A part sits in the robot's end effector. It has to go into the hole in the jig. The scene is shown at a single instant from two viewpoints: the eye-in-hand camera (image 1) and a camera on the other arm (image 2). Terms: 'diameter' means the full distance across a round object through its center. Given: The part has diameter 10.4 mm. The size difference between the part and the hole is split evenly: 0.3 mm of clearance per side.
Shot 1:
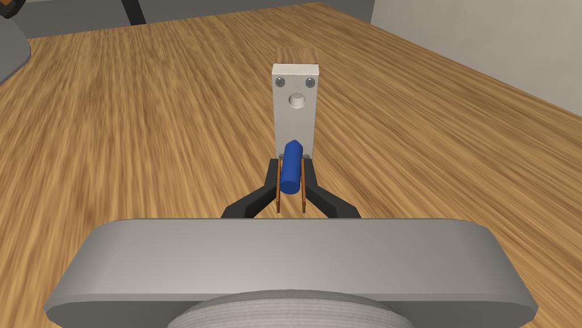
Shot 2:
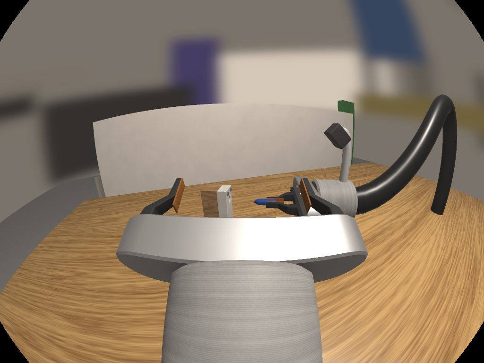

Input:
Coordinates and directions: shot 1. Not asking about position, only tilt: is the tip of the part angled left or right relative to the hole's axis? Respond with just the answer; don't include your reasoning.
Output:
right
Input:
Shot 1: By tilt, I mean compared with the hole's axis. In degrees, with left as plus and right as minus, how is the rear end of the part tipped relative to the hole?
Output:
+3°
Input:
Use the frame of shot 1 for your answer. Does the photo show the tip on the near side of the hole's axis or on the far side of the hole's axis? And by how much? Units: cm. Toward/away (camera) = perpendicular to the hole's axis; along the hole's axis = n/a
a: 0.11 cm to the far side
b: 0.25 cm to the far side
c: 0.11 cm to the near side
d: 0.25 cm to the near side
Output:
b
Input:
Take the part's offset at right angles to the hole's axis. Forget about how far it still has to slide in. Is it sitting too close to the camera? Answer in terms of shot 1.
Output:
No
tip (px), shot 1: (294, 141)
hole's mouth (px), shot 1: (296, 101)
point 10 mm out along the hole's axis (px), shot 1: (296, 108)
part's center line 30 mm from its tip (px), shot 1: (290, 179)
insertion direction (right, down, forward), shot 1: [0.04, -0.70, 0.71]
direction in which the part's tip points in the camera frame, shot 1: [0.08, -0.70, 0.71]
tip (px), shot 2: (254, 201)
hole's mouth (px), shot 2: (229, 199)
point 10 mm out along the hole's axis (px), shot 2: (235, 199)
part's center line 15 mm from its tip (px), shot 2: (263, 202)
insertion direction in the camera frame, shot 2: [-0.98, -0.02, 0.20]
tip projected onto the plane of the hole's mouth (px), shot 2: (229, 200)
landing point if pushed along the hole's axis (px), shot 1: (296, 104)
